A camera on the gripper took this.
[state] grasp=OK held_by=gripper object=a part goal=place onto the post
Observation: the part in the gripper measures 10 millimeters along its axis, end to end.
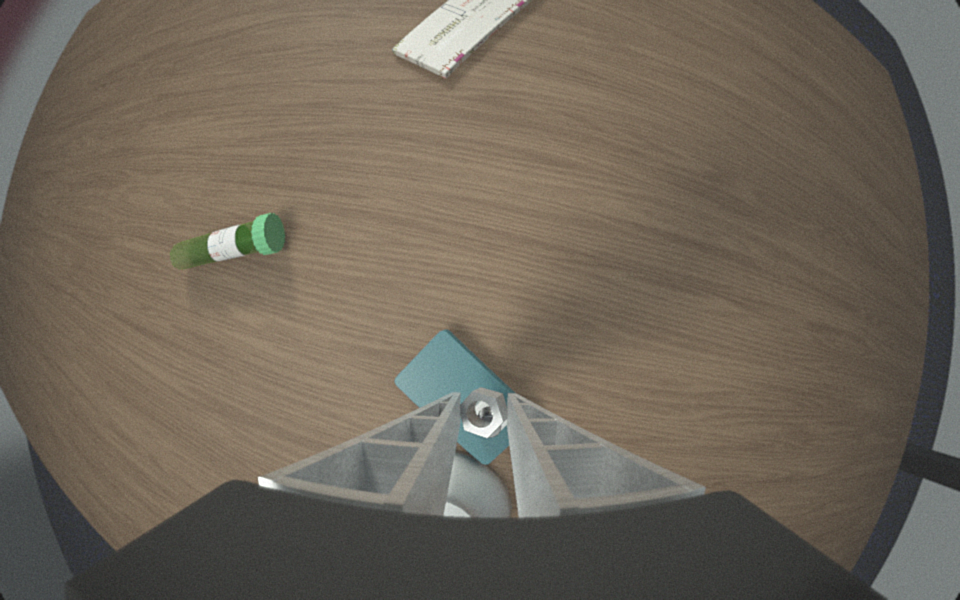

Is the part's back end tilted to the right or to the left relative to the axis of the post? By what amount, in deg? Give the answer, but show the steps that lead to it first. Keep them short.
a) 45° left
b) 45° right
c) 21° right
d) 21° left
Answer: Leading end at [487, 409]
10 mm back along its center line: [479, 414]
If it were straight, that would be at [488, 415]
The difference has a component of 8.1 px to the left
At about 2.25 px/mm, that's 8.1 / 2.25 = 3.6 mm
Its back end leans asin(3.6 / 10) = 21° that way, so its leading end points to the right
Answer: d
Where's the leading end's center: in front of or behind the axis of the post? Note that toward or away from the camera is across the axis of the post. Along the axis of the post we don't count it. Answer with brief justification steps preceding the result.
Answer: Leading end at [487, 409], post at [489, 427]
Gap along the axis ≈ 5.3 mm
Pushed straight on, it lands at [487, 406]
Its miss has a component of 20.9 px toward the viewer
Scale that way ≈ 1.91 px/mm
Offset = 20.9 / 1.91 = 10.9 mm
Answer: In front
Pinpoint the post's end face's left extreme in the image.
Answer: [478, 427]
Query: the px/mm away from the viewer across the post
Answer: 1.9
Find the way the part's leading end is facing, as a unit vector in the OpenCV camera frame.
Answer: [0.38, 0.04, 0.93]
